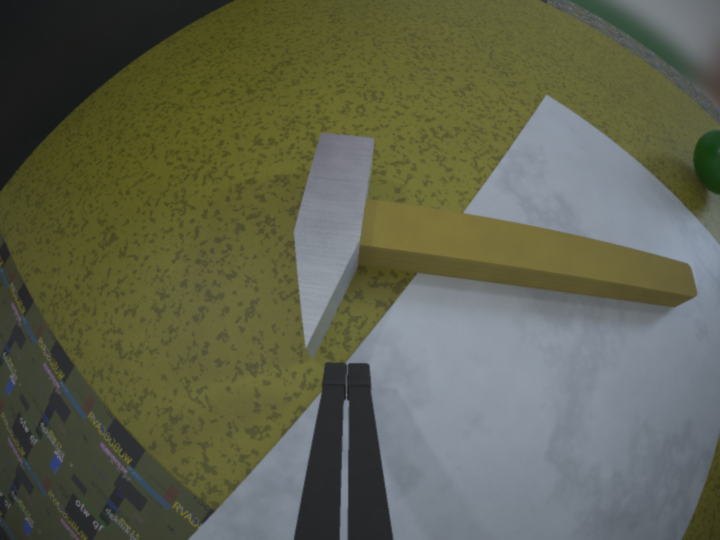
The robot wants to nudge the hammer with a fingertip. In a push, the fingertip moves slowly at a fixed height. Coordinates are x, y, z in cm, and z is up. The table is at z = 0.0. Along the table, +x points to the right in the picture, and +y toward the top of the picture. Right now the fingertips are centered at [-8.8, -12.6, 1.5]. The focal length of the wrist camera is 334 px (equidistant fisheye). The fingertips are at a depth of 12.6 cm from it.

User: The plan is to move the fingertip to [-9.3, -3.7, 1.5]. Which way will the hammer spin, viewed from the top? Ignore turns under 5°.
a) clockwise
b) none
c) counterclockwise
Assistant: a

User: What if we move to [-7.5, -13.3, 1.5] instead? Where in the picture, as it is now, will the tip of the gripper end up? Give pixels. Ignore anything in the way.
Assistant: [381, 387]

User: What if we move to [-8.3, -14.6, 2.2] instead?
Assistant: [361, 421]

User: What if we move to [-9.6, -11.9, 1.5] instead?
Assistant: [327, 351]
